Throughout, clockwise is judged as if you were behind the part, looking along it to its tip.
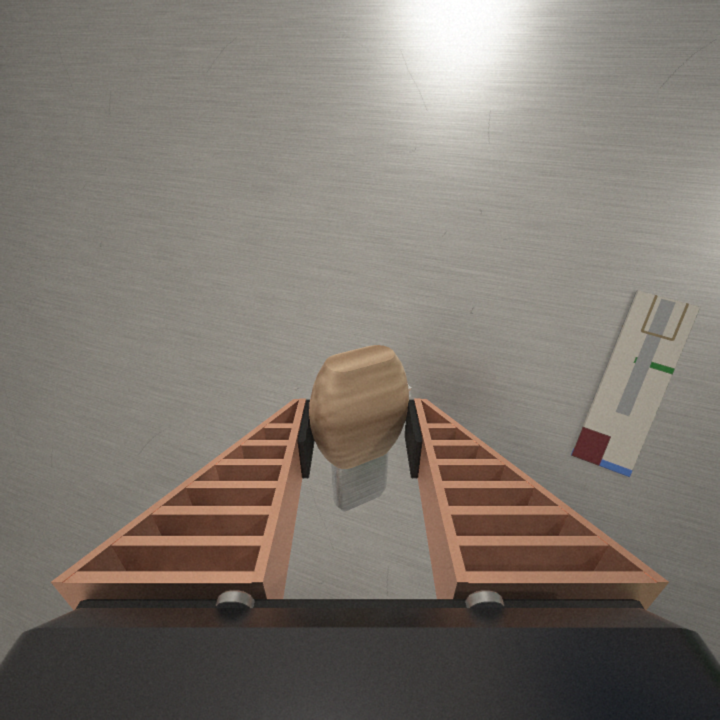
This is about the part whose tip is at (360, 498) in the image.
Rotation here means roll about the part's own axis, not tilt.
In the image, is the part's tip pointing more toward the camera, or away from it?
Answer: Away
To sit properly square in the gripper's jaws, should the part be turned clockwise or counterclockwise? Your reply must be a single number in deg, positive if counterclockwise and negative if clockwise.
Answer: -27
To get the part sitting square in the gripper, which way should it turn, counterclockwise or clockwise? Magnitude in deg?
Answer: Clockwise, 27°
